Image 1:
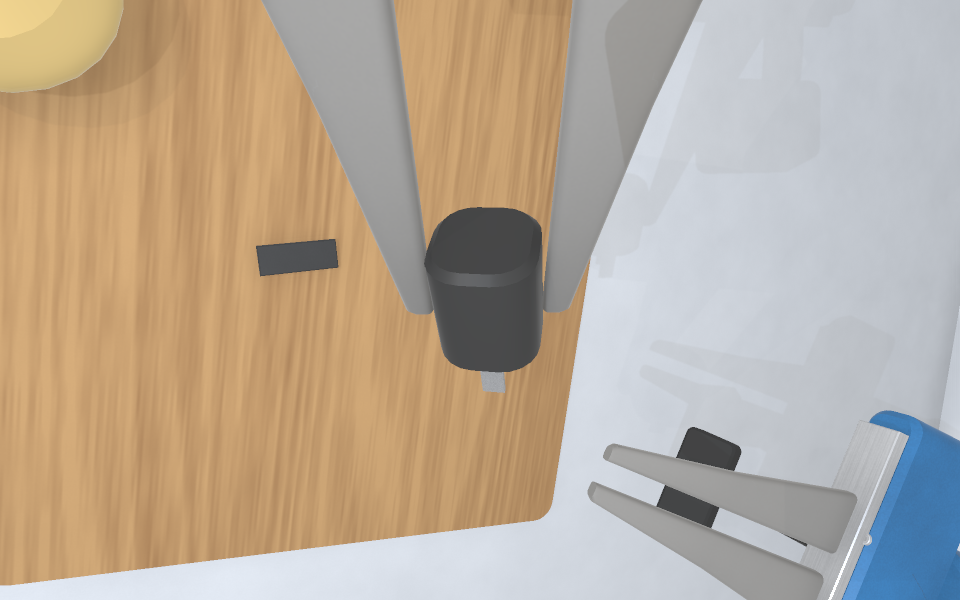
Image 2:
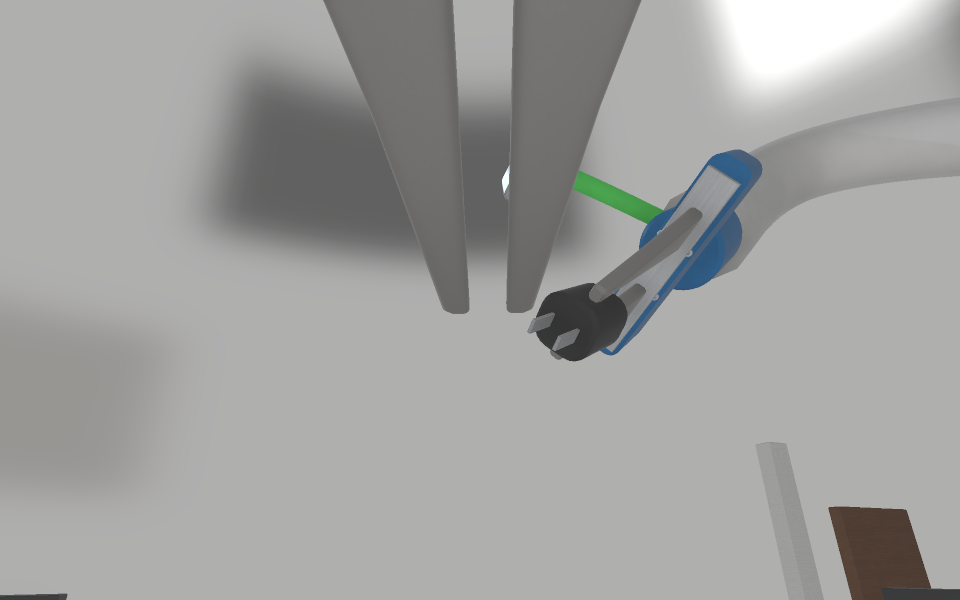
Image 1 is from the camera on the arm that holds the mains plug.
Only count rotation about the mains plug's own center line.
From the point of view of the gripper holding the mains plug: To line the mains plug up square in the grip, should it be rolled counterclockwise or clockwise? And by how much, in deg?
Counterclockwise, 9.4 degrees

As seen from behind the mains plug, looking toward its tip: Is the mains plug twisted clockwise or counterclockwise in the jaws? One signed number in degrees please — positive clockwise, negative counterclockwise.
9.4

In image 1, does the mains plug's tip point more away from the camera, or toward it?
Away

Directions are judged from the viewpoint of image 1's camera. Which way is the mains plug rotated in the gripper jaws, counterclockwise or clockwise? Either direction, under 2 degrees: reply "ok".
Clockwise

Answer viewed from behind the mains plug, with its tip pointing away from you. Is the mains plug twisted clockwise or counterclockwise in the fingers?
Clockwise
